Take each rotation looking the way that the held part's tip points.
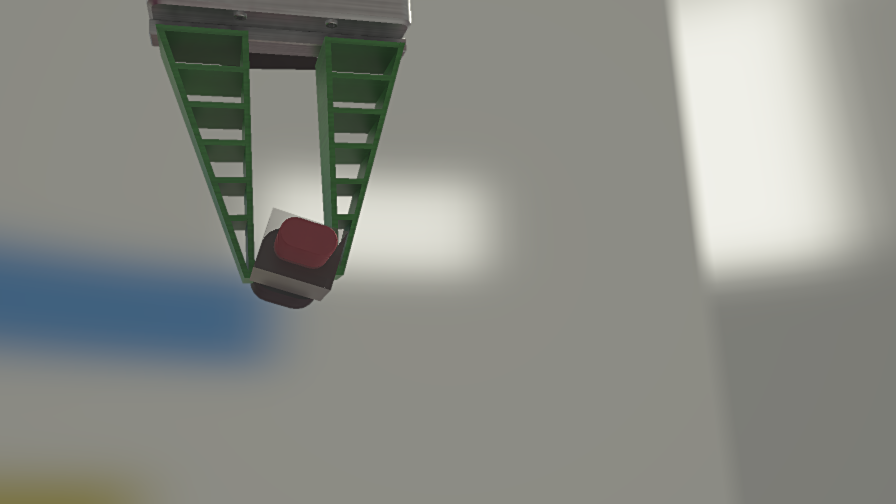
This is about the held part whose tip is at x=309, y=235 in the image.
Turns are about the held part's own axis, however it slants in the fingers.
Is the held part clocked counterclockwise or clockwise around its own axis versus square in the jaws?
Counterclockwise
